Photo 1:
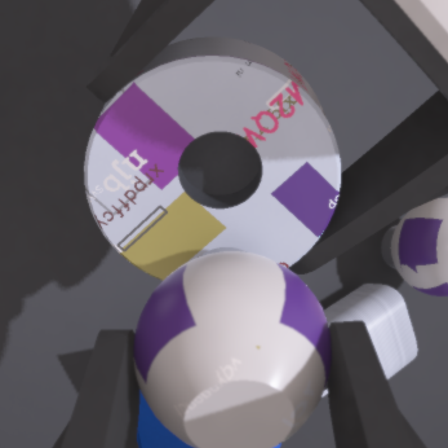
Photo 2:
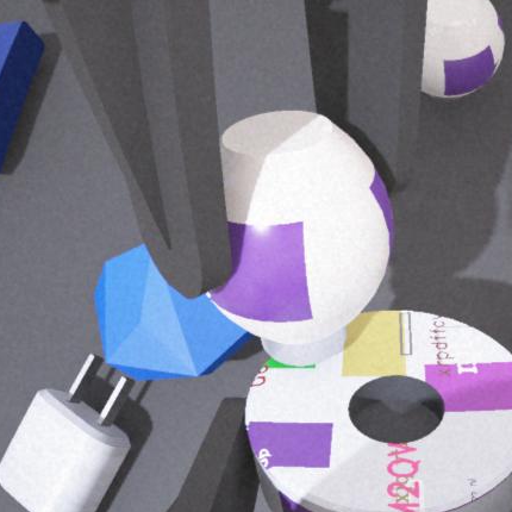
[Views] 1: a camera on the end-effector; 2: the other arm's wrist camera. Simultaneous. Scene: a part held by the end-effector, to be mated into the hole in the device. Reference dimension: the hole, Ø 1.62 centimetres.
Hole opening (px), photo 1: [220, 171]
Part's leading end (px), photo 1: [225, 279]
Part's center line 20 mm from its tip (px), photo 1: [231, 339]
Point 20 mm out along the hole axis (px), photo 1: [221, 221]
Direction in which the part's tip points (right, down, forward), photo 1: [-0.02, -0.33, 0.94]
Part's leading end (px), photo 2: [304, 337]
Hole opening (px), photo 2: [396, 407]
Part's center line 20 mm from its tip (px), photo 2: [291, 247]
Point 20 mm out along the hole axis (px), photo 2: [396, 313]
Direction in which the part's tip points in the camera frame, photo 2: [0.05, 0.85, 0.53]
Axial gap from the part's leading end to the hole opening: 2.9 mm
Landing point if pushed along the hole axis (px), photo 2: [305, 349]
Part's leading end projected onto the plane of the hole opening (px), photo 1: [225, 271]
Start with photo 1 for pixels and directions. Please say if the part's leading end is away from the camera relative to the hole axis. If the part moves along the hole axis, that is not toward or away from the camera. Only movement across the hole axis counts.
Yes
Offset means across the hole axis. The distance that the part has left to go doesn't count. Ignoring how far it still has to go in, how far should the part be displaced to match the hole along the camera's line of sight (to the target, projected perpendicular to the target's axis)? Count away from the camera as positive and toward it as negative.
-22.6 mm
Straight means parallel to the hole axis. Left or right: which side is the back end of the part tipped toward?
Right
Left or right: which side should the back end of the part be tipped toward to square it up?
Left
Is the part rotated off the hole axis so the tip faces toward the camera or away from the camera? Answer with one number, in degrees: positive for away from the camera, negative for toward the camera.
1
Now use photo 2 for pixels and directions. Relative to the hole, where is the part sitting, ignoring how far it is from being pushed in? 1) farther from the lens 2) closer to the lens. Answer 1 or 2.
1
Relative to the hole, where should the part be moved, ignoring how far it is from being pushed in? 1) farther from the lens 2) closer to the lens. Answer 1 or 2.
2
